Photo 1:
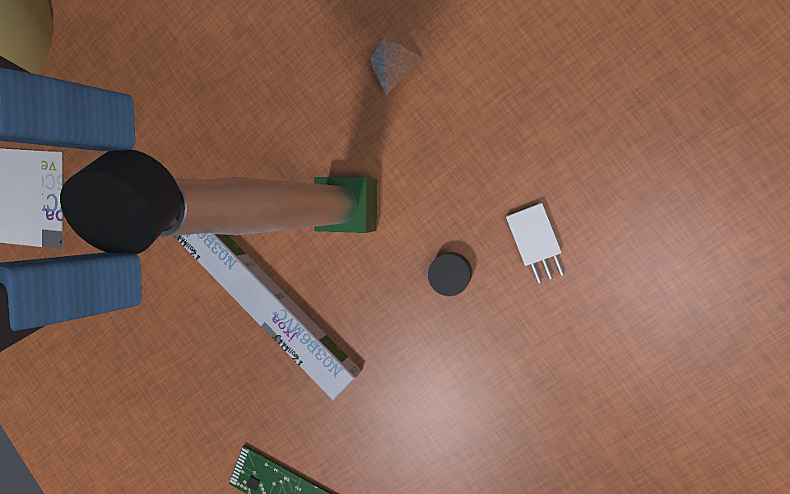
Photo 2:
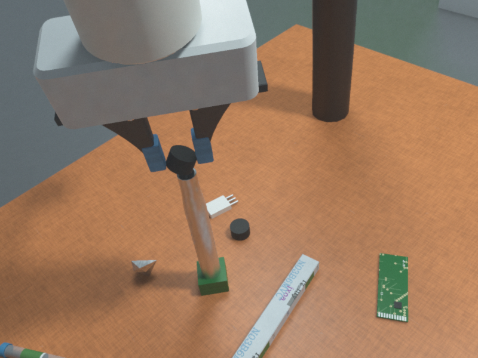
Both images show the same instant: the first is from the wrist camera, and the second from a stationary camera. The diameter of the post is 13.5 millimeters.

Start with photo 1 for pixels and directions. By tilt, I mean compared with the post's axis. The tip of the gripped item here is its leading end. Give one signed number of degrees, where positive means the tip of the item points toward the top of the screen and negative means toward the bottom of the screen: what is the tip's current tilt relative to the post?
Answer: 28
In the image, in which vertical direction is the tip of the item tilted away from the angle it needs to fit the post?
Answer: Up
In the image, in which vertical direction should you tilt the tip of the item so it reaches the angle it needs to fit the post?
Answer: Down
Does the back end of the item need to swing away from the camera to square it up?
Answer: Yes
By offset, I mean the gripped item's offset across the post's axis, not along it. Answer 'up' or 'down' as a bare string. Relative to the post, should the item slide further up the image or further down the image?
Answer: down
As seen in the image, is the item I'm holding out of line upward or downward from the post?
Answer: upward
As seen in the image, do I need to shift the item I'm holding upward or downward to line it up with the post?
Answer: downward
